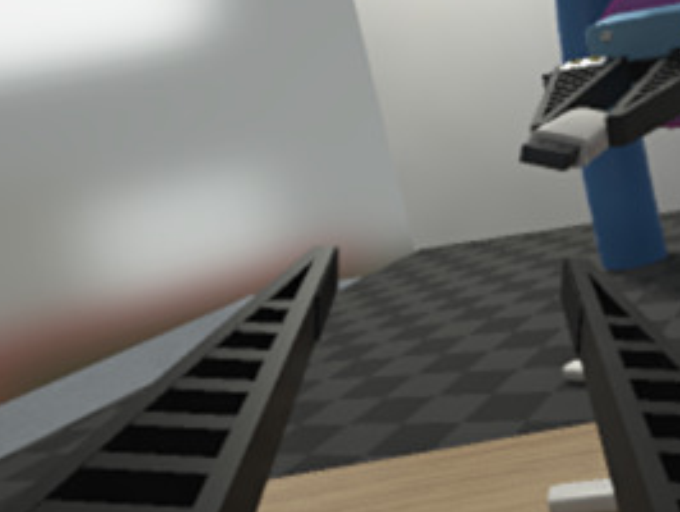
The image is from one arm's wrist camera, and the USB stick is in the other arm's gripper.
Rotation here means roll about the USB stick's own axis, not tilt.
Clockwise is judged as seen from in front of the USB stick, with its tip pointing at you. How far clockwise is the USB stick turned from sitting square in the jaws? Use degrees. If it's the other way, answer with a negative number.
+18
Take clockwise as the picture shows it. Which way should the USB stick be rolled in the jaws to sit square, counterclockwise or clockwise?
Counterclockwise
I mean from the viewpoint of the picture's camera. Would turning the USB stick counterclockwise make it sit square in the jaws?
Yes
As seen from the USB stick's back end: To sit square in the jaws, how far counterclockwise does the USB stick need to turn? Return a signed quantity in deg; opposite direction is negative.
-18
